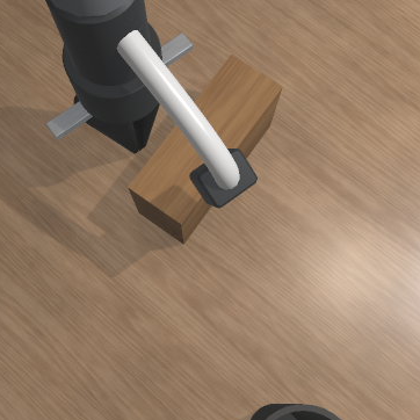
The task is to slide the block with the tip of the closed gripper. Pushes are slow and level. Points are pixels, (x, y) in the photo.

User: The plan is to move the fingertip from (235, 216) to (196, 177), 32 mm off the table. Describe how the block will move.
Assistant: It slides, and turns clockwise by about 20° (seen from above).
